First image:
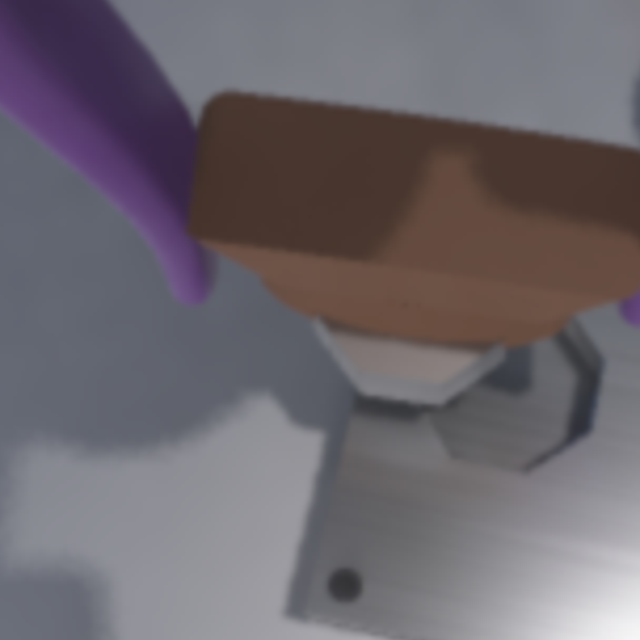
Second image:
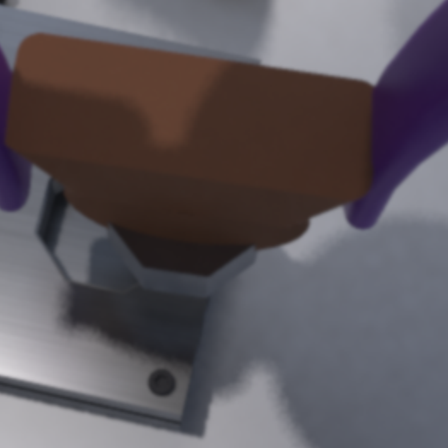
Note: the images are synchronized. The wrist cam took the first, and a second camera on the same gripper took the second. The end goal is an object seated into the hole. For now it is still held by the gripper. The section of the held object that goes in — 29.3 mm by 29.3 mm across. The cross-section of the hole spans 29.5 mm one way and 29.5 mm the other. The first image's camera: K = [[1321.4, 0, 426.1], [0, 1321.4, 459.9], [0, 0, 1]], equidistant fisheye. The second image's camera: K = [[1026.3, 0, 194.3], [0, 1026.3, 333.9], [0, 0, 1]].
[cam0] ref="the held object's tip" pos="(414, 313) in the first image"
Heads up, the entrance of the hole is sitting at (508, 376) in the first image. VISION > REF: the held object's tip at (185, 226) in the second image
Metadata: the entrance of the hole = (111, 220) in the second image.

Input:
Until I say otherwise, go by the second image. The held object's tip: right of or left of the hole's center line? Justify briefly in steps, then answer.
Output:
Bottom at (185, 226), hole at (111, 220)
Gap along the axis ≈ 13.3 mm
Pushed straight in, it lands at (184, 249)
Its miss has a component of 71.8 px right
Scale that way ≈ 4.69 px/mm
Offset = 71.8 / 4.69 = 15.3 mm
=> Right

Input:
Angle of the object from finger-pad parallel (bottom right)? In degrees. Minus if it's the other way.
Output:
0

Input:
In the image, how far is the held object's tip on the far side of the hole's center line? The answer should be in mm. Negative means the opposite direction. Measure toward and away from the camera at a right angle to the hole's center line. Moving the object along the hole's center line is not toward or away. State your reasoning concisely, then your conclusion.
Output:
The second image: bottom at (185, 226), hole at (111, 220)
The first image: bottom at (414, 313), hole at (508, 376)
Let g be the gap along the axis, d the offset away from the second image's camera, and s the offset to the right in the second image
s ≈ 15.3 mm
In the second image it looks -3.0 mm out along the axis: 0.37 g + 0.92 d - 0.09 s = -3.0
In the first image it looks 5.5 mm out along the axis: 0.28 g - 0.91 d - 0.31 s = 5.5
Solving: g = 13.4 mm, d = -7.1 mm
=> -7.1
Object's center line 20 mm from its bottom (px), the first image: (416, 268)
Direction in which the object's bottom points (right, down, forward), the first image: [-0.02, 0.21, 0.98]
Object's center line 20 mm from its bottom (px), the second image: (188, 186)
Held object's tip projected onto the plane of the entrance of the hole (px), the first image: (413, 338)
